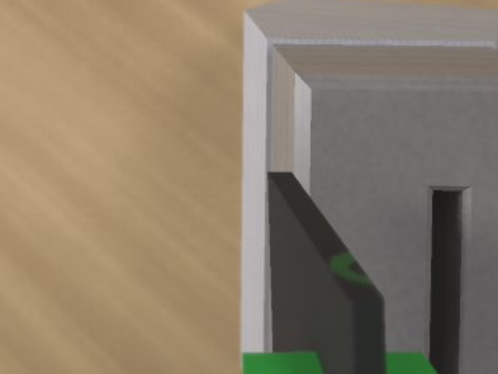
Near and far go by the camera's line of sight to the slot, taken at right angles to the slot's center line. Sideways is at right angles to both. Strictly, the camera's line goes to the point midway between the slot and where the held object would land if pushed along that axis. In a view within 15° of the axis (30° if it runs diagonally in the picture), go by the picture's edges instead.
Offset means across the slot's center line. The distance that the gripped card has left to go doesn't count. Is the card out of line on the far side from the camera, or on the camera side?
On the camera side, 11 mm.
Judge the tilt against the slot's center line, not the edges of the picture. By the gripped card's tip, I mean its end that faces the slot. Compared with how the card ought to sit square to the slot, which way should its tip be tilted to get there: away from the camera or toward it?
Toward it
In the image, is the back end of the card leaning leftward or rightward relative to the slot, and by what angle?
Rightward, 2°
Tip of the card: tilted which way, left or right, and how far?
2° to the left
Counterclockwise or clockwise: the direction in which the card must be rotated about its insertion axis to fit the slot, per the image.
clockwise
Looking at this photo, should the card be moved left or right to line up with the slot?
It should be moved right.
